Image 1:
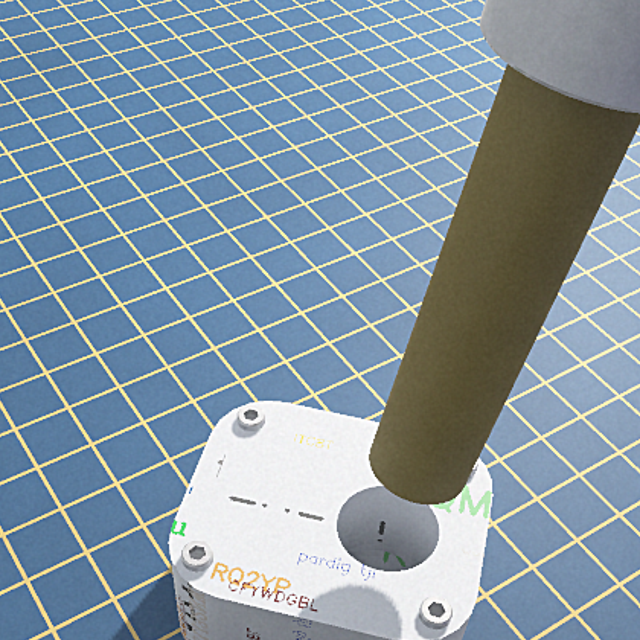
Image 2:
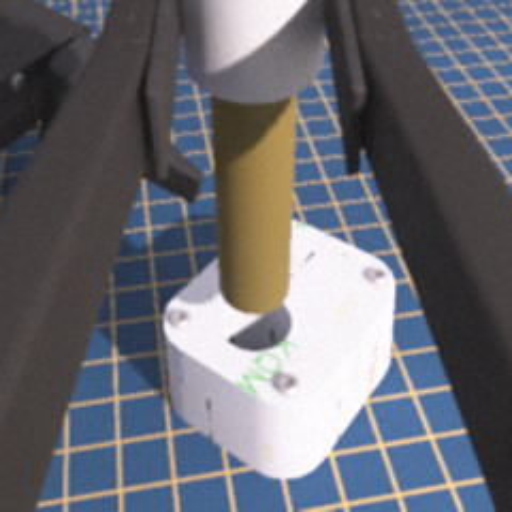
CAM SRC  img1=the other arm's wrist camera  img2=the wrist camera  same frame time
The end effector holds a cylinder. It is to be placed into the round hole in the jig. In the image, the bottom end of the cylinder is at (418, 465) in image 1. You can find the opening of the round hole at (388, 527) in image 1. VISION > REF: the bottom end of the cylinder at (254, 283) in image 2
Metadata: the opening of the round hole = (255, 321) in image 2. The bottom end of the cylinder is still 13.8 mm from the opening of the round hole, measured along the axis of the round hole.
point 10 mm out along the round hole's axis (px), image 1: (395, 488)
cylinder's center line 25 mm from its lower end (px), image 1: (474, 330)
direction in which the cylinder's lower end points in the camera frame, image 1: [-0.20, 0.68, 0.71]
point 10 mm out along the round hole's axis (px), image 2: (254, 286)
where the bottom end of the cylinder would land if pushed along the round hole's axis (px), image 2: (255, 333)
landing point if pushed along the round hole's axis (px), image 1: (405, 521)

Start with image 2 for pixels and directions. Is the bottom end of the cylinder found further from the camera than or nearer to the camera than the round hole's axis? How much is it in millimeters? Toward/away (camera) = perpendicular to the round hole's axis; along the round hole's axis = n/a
nearer, 3.1 mm

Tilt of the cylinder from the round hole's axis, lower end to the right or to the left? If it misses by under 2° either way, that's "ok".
ok

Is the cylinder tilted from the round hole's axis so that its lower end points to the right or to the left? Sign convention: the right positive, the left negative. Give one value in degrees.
-1

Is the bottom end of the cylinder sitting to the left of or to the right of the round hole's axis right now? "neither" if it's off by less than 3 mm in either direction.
neither

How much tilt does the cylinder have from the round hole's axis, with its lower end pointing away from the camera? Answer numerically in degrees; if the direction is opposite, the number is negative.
10
